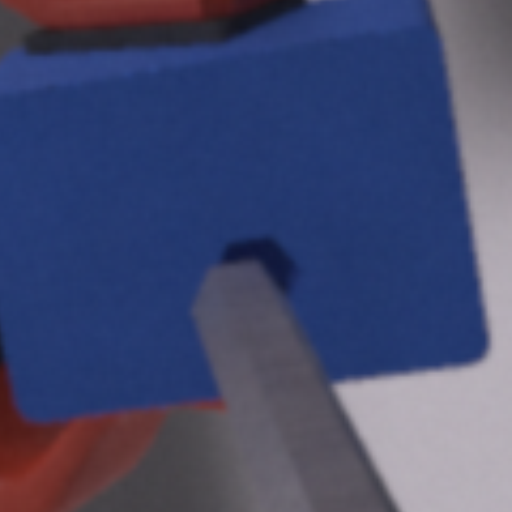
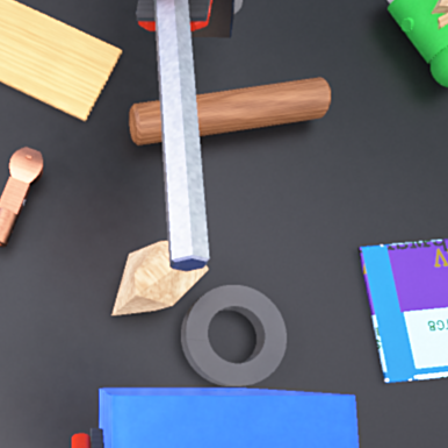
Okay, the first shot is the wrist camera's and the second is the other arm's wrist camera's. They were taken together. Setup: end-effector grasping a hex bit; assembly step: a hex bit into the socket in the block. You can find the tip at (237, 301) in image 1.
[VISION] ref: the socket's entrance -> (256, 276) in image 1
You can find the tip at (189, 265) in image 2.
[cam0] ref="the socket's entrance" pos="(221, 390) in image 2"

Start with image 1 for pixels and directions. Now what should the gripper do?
Tilt the hex bit's tail end 9° to the left and 3° further from the camera, pivoting on its tip. Roll it 3° anticlockwise, as seen from its tail end. Shift the hex bit 1 mm to the right and 5 mm further from the camera. Then push it straight in.
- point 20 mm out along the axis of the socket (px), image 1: (248, 353)
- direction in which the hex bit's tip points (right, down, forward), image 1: [0.00, -0.19, 0.98]
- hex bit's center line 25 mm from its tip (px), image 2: (180, 142)
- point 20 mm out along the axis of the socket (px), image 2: (217, 274)
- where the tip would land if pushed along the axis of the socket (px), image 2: (192, 390)
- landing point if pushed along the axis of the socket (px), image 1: (248, 224)
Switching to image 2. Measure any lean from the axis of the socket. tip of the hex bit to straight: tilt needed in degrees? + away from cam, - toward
+10°
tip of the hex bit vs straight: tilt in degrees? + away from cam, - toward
-10°
